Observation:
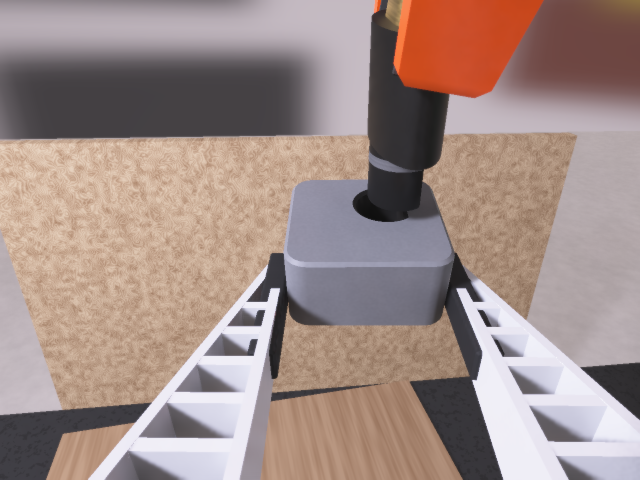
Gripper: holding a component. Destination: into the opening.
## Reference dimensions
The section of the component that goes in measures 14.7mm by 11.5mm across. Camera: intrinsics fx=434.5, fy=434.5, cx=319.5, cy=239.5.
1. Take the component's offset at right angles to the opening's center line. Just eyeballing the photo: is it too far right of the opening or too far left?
It's too far right.

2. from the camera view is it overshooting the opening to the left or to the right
to the right

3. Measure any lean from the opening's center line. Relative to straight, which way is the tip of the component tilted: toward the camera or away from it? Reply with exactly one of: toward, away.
toward

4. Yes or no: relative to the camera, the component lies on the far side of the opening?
No

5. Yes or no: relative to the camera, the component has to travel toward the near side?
No
